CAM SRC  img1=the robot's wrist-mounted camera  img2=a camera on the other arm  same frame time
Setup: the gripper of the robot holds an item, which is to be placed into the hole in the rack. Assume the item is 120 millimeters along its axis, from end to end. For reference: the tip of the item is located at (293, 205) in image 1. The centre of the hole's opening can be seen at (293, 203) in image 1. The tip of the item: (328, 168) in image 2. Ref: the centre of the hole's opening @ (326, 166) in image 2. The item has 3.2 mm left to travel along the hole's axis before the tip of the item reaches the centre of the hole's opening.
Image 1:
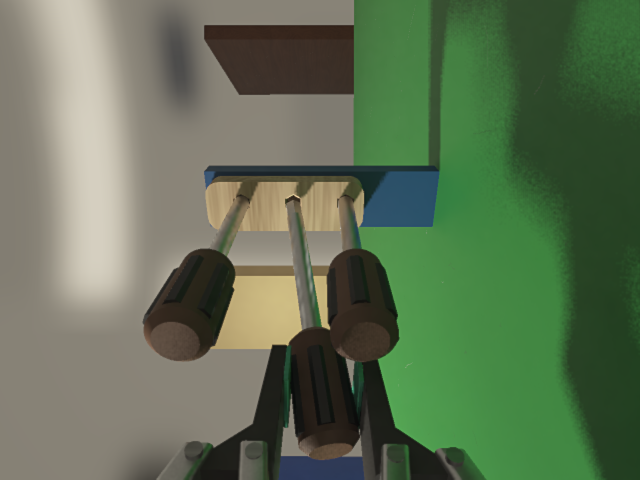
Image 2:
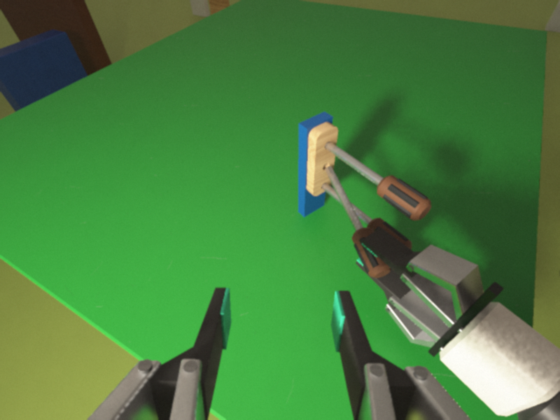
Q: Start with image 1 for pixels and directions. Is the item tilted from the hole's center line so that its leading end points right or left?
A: Left

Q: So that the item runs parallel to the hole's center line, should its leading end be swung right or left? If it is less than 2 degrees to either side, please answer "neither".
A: Right

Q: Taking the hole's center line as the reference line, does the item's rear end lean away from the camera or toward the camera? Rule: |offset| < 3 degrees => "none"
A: Away

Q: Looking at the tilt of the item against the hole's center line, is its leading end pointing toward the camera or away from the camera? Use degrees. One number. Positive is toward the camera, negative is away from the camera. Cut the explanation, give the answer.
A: 18

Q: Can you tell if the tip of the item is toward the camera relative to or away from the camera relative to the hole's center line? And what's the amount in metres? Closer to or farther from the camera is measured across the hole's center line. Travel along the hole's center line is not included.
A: 0.0000 m

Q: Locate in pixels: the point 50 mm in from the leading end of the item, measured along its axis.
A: (304, 280)

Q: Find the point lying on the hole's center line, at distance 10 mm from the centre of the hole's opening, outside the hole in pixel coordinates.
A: (292, 210)

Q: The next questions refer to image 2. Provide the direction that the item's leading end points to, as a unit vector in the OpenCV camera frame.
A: [-0.29, -0.80, 0.53]

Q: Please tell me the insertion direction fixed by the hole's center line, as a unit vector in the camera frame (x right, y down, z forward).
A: [-0.59, -0.59, 0.55]

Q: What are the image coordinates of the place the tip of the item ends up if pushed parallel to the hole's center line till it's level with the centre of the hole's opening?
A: (326, 166)

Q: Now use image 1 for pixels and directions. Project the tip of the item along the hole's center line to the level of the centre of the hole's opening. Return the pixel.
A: (293, 202)
